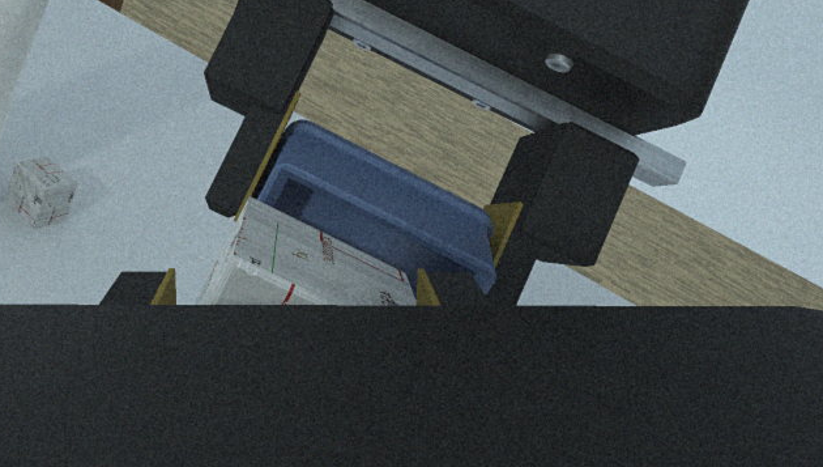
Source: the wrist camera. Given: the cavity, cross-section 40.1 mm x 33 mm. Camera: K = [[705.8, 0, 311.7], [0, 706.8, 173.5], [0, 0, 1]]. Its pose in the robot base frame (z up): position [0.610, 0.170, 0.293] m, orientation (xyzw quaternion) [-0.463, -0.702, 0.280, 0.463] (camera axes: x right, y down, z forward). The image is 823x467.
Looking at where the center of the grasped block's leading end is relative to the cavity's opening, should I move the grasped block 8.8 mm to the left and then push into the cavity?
Not yet. That move goes the wrong way. Swing the grasped block's rear end 6° to the left and 10° away from the viewer, pivoting on its leading end. Shift the grasped block 8.8 mm to the right. Then slide it straight in.
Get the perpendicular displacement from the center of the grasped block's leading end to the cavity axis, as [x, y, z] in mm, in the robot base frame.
[0.0, 9.0, 0.3]
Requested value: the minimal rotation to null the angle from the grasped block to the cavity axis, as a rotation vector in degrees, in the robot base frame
[0, 11, -4]
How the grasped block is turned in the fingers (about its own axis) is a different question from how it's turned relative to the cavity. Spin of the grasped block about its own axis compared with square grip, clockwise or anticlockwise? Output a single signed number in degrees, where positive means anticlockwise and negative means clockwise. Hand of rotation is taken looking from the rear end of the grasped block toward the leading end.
-27
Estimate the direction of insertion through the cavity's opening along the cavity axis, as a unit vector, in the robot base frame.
[-1.00, 0.00, -0.04]
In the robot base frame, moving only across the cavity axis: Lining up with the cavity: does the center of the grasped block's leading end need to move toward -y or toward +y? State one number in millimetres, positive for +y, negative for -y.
+9.0
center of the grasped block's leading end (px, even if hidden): (297, 290)
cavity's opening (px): (343, 296)
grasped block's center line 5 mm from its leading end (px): (297, 301)
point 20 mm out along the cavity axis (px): (332, 358)
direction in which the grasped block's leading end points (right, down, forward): [-0.01, -0.23, 0.97]
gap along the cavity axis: 4.4 mm
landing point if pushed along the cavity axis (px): (300, 278)
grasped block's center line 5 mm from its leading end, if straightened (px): (293, 304)
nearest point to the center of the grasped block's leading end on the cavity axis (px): (340, 308)
